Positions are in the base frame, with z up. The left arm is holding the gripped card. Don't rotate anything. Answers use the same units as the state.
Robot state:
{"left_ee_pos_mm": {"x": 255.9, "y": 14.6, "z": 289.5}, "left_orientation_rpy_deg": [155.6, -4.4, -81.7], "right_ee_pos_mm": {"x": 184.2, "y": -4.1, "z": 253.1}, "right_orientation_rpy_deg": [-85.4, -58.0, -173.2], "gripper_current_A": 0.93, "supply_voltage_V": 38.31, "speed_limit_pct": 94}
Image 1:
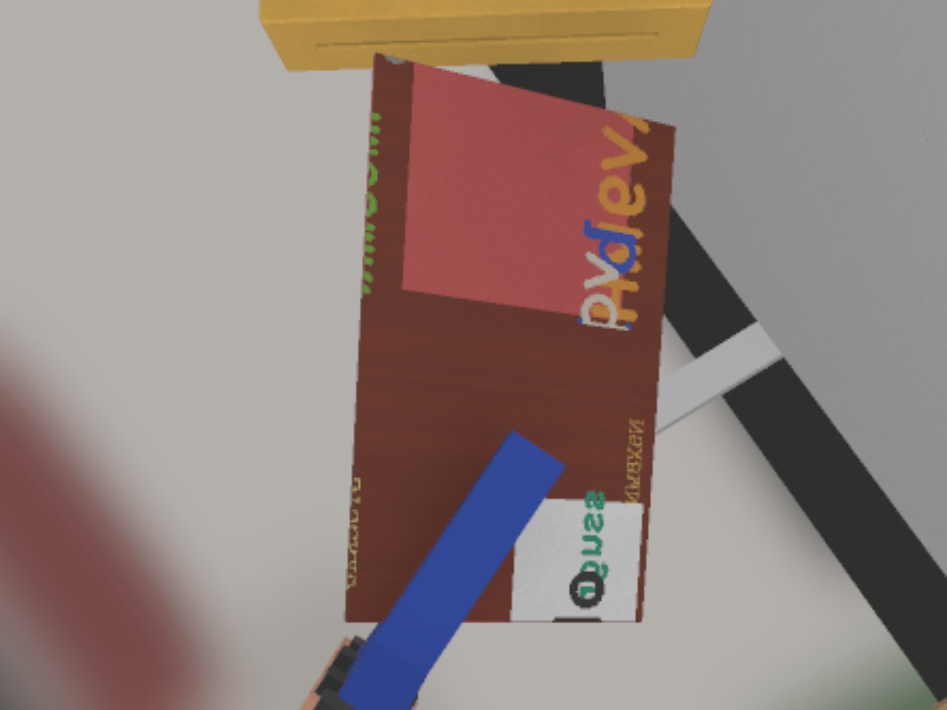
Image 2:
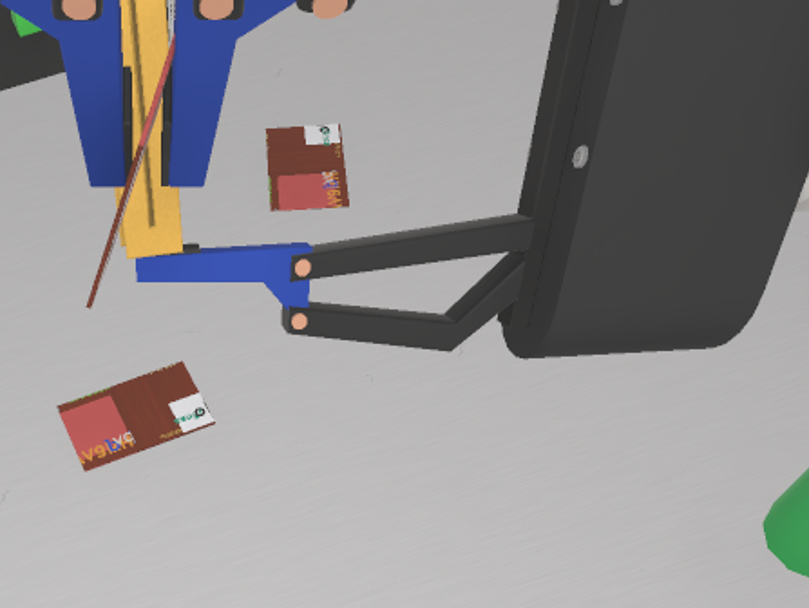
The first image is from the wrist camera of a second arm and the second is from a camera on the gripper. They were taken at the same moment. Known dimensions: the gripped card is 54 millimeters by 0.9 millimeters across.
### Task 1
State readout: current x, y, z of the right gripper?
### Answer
{"x": 184.2, "y": -4.1, "z": 253.1}
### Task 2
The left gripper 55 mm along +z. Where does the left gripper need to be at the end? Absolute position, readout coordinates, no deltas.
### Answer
{"x": 255.9, "y": 14.6, "z": 344.5}
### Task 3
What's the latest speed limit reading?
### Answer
94%
